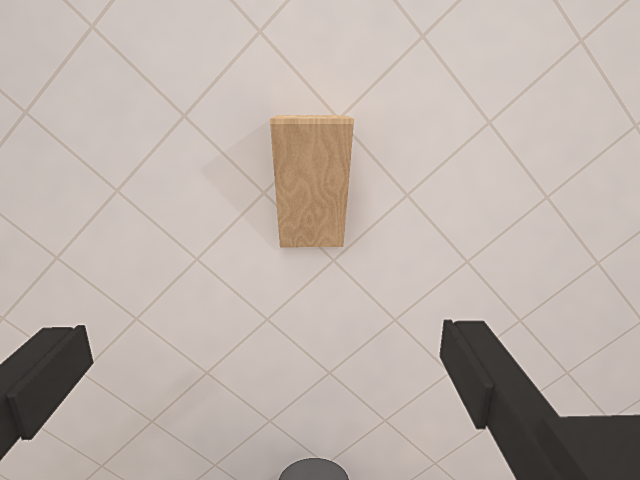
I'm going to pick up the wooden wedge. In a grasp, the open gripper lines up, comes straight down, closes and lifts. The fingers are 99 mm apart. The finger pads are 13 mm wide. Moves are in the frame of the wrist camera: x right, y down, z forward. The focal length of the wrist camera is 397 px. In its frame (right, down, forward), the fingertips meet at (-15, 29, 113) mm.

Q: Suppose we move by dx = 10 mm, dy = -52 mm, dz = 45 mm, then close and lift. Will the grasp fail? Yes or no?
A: Yes

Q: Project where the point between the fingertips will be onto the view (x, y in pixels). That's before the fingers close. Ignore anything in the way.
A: (307, 180)

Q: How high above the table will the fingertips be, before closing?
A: 27 mm

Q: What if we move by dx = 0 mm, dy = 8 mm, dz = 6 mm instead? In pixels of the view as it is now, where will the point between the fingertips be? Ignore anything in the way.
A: (270, 361)

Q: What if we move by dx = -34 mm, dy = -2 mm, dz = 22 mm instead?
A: (176, 318)
